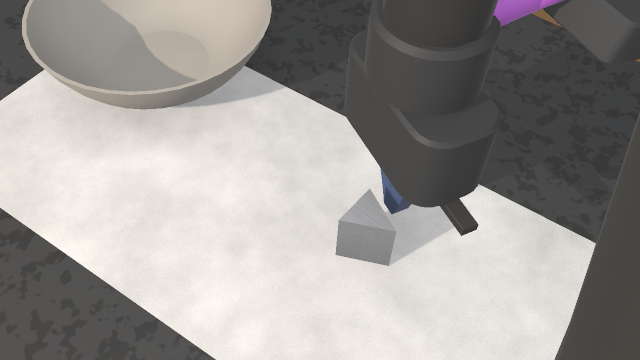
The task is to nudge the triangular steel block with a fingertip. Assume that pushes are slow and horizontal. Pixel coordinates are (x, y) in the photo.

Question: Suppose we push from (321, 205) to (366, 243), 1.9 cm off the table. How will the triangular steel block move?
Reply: It slides, and turns counterclockwise by about 55° (seen from above).
